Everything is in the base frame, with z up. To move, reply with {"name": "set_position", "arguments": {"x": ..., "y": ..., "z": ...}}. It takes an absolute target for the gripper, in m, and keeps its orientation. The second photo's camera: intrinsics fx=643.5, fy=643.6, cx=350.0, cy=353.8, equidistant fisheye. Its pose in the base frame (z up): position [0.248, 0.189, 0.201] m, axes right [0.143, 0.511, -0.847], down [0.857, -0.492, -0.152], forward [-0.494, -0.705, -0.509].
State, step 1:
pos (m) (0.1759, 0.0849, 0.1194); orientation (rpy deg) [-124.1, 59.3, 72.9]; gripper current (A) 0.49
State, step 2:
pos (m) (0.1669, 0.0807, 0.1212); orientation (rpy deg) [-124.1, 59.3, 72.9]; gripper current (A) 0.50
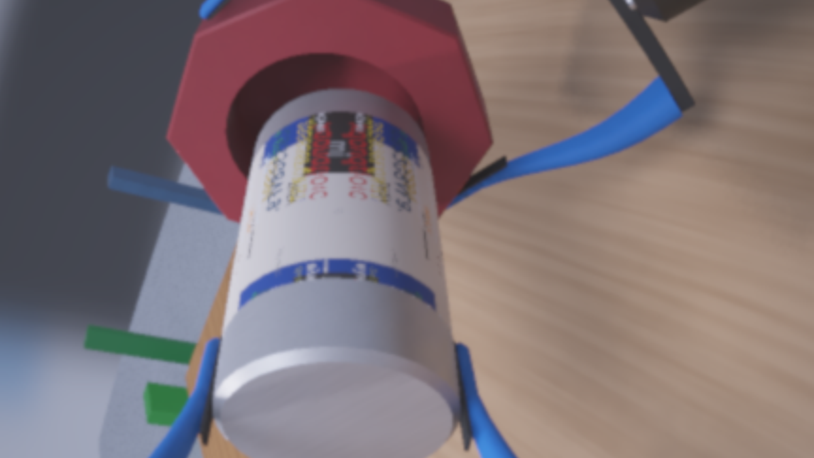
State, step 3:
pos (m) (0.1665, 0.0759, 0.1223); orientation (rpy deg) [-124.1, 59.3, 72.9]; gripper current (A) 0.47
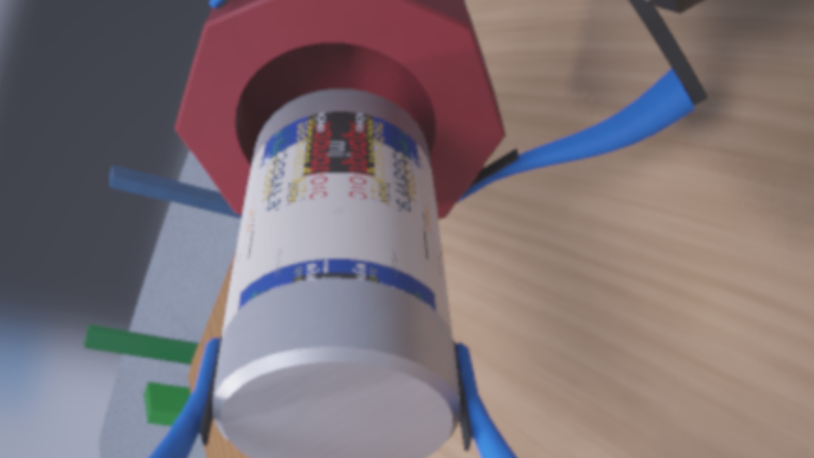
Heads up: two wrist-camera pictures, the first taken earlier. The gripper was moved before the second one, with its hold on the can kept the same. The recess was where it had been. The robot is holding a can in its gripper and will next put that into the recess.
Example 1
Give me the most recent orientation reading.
[-124.1, 59.3, 72.9]
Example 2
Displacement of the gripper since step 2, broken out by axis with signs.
(-0.0004, -0.0048, 0.0011)
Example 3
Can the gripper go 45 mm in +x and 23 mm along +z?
{"name": "set_position", "arguments": {"x": 0.2115, "y": 0.0759, "z": 0.1453}}
